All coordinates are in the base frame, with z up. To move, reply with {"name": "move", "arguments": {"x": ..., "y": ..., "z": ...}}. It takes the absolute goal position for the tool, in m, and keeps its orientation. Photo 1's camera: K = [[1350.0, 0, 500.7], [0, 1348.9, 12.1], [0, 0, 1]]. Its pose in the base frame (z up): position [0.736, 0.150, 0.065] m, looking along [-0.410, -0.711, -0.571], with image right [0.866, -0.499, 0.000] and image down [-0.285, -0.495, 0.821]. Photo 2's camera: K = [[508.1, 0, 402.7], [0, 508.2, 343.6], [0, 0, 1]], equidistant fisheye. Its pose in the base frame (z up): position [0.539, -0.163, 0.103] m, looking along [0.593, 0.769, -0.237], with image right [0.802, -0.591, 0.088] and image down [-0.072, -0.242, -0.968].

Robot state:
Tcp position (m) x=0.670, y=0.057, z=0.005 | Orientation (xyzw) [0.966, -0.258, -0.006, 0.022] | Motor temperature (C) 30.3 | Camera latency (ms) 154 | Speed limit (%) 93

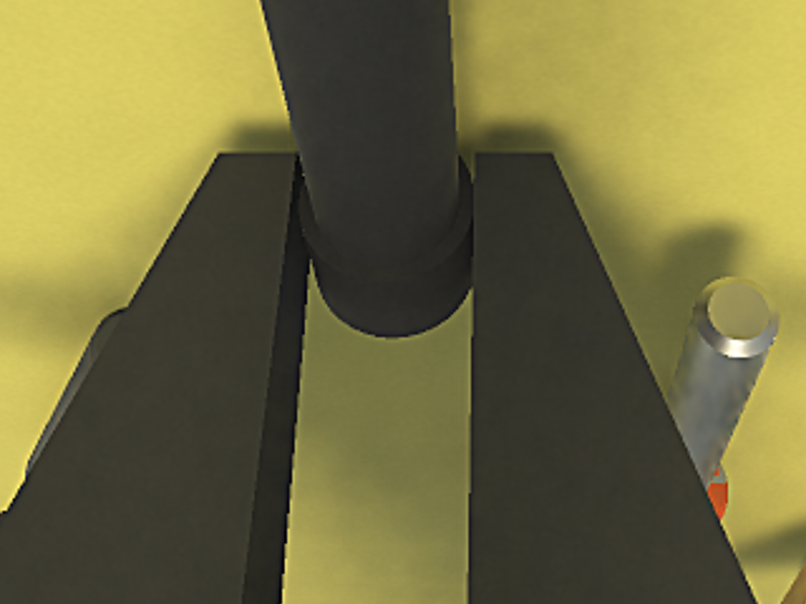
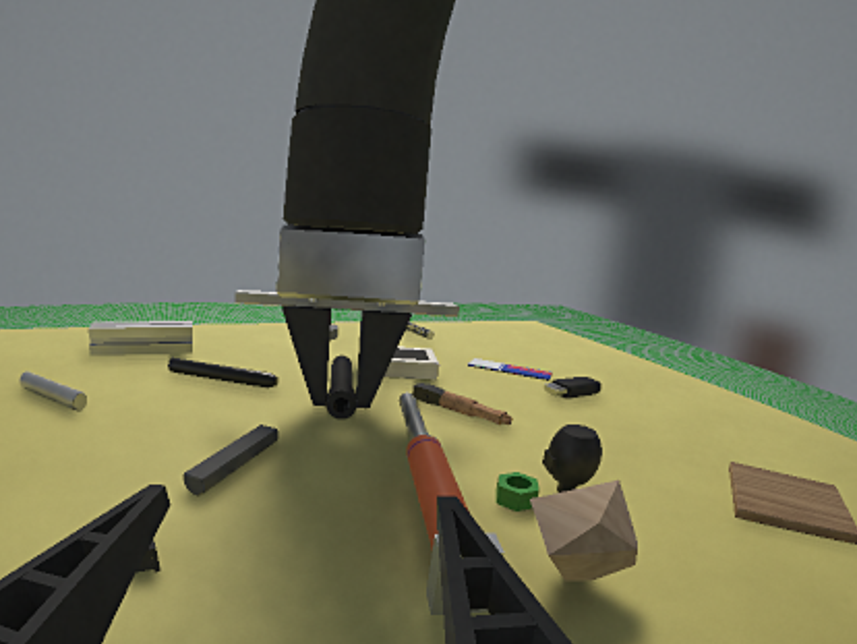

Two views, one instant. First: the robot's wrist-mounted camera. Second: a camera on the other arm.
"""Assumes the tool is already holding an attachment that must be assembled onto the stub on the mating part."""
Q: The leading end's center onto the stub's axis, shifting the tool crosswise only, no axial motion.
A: {"name": "move", "arguments": {"x": 0.699, "y": 0.040, "z": 0.010}}
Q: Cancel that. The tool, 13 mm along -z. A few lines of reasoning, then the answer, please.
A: Now at x=0.670, y=0.057, z=0.005
Move by x=0.000, y=0.000, z=-0.013
x: 0.670 + 0.000 = 0.670
y: 0.057 + 0.000 = 0.057
z: 0.005 - 0.013 = -0.008
Answer: {"name": "move", "arguments": {"x": 0.670, "y": 0.057, "z": -0.008}}
